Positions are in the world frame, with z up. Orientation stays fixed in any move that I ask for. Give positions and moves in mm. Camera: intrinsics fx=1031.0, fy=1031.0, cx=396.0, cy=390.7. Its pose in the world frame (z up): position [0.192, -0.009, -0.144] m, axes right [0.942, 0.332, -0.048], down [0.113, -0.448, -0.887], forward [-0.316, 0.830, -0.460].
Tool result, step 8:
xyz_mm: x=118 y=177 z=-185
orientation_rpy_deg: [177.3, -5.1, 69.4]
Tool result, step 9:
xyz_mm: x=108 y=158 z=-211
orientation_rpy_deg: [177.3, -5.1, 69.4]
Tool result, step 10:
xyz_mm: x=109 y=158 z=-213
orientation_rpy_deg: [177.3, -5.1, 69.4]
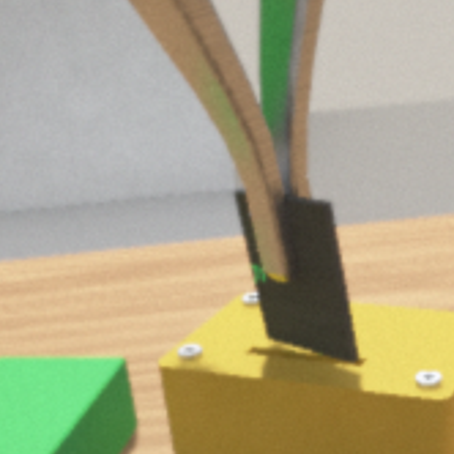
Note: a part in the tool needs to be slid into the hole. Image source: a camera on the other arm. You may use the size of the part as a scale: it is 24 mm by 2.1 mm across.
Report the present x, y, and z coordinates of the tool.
x=109 y=158 z=-213
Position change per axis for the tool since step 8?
x=-9 y=-19 z=-28
